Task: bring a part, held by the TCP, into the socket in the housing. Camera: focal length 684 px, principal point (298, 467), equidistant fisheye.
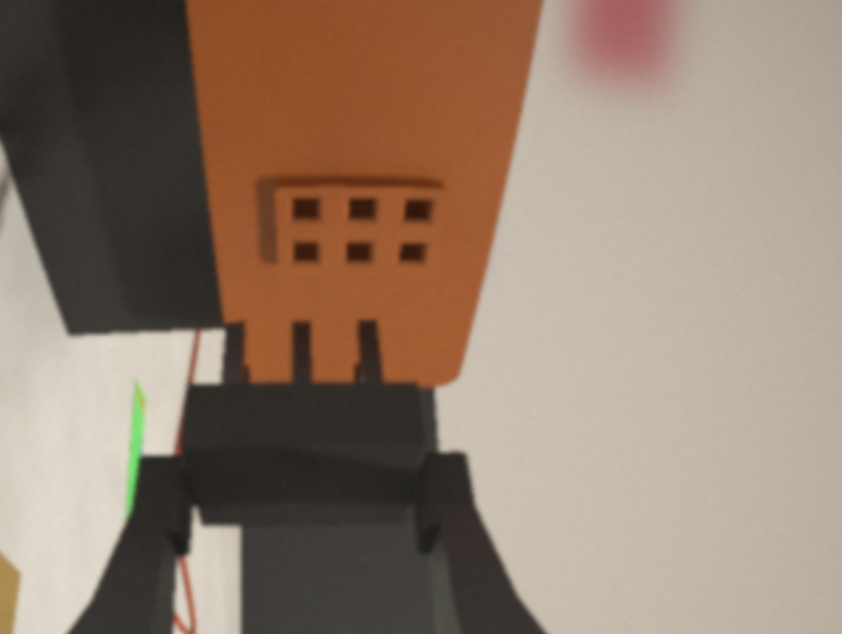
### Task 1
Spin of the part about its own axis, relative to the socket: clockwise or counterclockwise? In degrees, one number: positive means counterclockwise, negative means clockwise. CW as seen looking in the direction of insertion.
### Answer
0.0

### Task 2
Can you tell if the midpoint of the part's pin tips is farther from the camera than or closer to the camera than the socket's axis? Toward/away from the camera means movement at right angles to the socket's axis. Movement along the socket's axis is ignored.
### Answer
Farther

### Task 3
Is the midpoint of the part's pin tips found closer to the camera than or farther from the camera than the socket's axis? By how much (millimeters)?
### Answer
2.6 mm farther

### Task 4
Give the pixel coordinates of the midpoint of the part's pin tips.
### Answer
(301, 349)

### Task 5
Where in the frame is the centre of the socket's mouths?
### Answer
(360, 232)

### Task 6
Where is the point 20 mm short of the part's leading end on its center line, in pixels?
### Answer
(302, 435)

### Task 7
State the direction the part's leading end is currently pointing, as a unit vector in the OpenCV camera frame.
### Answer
[-0.01, -0.84, 0.54]

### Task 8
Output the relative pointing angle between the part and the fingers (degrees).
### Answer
1.5

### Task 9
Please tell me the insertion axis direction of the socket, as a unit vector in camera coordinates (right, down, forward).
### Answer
[-0.01, -0.84, 0.54]

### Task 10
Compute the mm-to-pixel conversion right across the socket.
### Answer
4.6

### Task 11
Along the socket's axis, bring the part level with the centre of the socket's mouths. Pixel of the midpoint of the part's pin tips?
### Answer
(300, 245)

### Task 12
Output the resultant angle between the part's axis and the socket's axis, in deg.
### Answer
0.2
